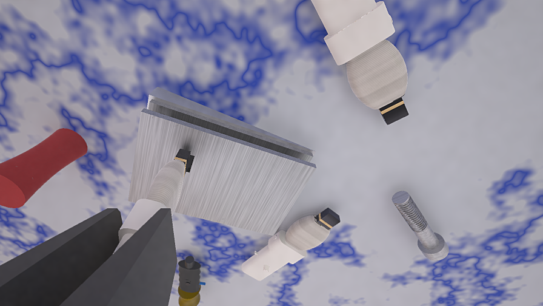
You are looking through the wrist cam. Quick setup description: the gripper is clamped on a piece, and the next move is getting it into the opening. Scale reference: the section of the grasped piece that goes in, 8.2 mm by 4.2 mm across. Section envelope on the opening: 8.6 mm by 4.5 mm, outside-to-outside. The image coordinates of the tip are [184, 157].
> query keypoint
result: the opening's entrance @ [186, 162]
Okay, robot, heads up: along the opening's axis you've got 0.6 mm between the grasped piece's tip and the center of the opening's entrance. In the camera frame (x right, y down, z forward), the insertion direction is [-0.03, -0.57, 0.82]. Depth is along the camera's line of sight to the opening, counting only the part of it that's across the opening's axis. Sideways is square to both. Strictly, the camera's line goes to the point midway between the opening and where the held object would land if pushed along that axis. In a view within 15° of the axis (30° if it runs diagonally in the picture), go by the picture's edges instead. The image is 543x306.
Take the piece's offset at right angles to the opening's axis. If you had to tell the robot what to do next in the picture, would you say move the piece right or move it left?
I'd say move it right.
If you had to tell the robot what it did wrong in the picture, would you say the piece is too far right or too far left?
I'd say it's too far left.
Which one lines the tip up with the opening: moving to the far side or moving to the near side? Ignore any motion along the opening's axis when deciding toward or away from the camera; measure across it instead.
Far side
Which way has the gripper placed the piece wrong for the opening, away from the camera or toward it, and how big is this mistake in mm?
Toward the camera, 2.8 mm.
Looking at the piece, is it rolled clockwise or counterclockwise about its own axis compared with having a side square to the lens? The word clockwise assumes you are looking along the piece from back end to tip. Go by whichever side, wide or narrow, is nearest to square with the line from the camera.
Counterclockwise
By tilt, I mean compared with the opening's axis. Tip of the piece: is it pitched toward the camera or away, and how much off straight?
Toward, 5°
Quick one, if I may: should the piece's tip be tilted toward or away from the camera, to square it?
Away
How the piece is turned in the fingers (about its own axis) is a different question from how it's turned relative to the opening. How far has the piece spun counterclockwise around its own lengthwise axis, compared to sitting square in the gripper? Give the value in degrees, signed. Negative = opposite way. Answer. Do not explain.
-16
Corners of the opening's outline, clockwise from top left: [182, 152], [194, 156], [189, 172], [178, 169]
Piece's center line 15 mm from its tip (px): [170, 184]
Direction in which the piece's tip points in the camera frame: [0.06, -0.61, 0.79]
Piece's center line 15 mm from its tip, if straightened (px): [173, 182]
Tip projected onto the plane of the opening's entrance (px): [185, 156]
